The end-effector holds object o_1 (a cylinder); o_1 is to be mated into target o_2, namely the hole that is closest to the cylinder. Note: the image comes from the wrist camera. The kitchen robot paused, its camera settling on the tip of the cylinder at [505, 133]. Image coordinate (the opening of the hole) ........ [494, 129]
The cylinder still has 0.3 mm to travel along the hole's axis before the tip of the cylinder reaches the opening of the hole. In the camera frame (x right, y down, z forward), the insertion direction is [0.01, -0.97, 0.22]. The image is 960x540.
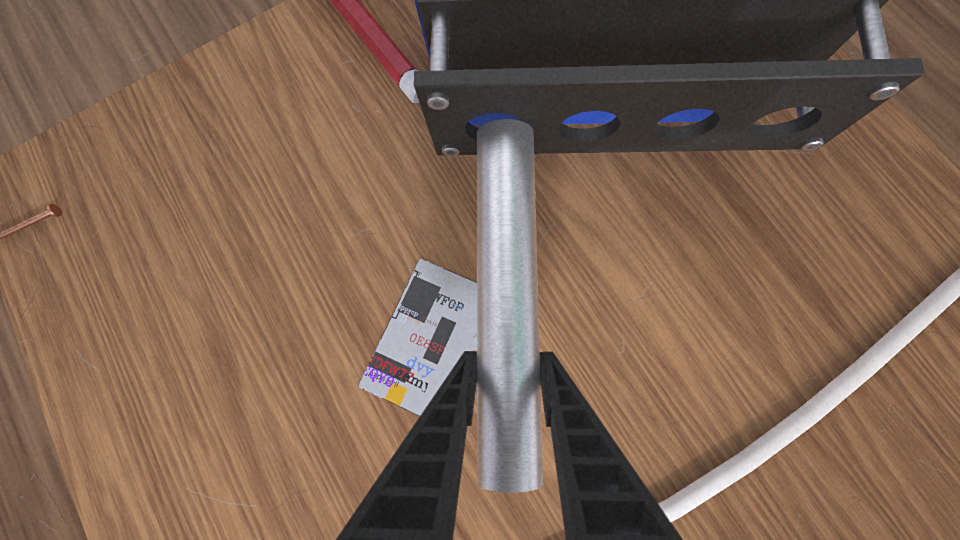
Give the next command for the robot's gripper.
Move the cylinder 3 mm left and 2 mm to the near side. Then guide it straight in.
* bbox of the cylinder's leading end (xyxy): [477, 119, 533, 146]
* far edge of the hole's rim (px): [495, 143]
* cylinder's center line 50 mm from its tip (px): [507, 297]
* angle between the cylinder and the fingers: 62 degrees
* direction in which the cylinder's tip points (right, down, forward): [0.00, -0.98, 0.21]
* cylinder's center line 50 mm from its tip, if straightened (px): [505, 297]
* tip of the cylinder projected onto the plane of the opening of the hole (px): [505, 132]
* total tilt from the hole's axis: 1 degree
